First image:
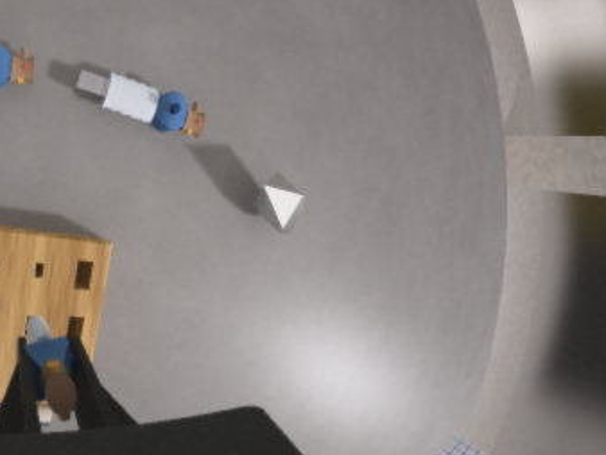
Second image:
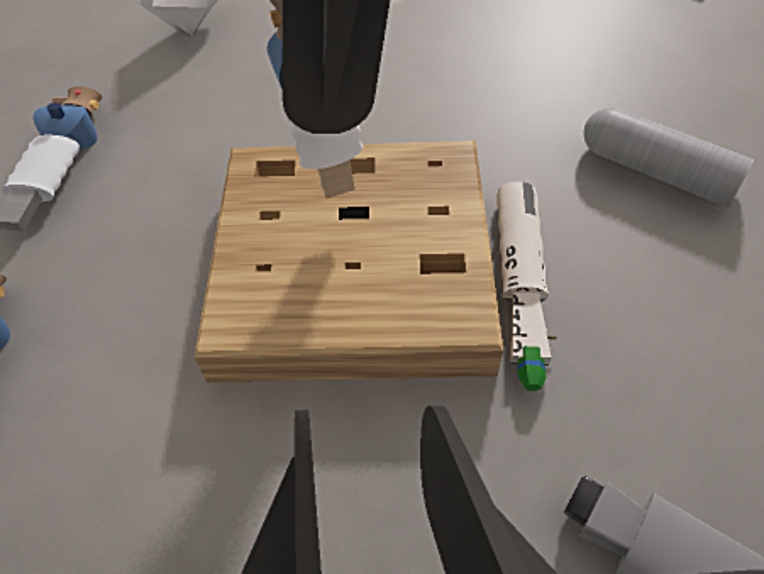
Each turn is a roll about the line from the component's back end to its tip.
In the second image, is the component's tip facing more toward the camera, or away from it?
Away

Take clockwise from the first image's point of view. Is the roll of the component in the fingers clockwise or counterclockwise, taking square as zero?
Counterclockwise

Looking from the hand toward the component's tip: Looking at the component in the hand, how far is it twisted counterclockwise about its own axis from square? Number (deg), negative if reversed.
+12
